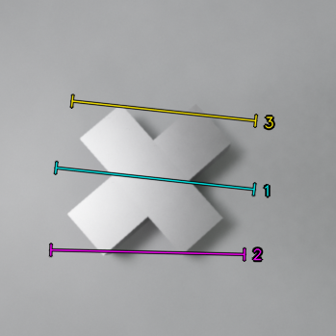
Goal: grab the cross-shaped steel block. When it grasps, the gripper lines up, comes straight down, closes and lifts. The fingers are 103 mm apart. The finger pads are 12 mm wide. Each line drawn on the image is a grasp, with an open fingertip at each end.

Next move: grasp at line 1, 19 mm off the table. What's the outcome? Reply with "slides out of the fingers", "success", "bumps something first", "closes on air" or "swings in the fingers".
success
